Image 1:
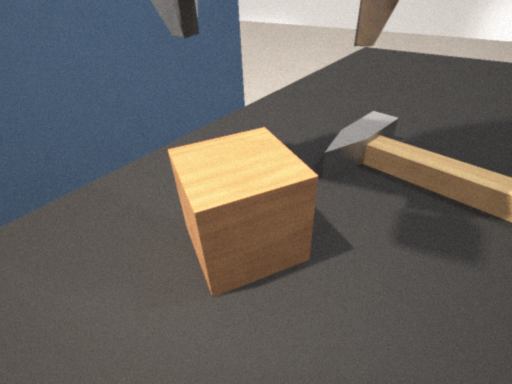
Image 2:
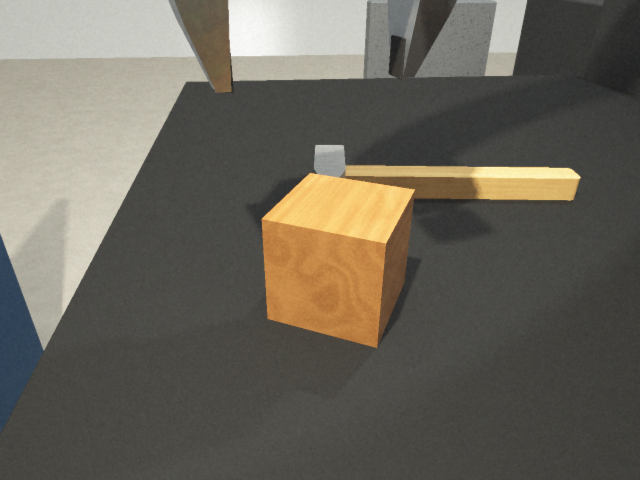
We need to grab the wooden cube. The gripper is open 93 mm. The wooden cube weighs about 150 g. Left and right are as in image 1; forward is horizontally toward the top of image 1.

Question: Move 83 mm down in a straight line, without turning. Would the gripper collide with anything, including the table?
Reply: No
